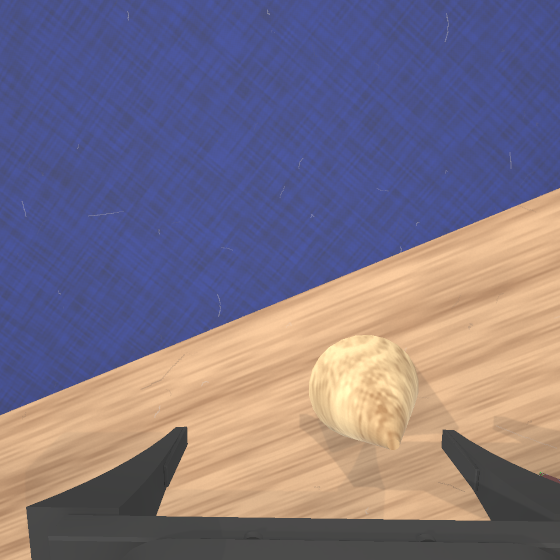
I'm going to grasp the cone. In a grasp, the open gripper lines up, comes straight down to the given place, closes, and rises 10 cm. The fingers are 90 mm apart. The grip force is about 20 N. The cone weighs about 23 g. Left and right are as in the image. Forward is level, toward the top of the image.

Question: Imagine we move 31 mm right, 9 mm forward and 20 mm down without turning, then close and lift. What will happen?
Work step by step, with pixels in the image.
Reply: Open fingertips: (276, 386) and (496, 389)
Their height above the table: 27 mm
Way in: clear.
The fingers overlap it by 5 mm from their tips.
They only catch its edge, so the first finger pushes it aside.
Answer: A finger catches its edge, and pushes it aside.

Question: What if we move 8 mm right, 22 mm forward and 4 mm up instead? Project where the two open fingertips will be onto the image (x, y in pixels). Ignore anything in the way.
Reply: (204, 381) and (473, 383)

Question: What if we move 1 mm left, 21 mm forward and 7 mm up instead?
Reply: (176, 388) and (452, 391)

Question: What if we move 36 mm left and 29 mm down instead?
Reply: (125, 395) and (327, 397)
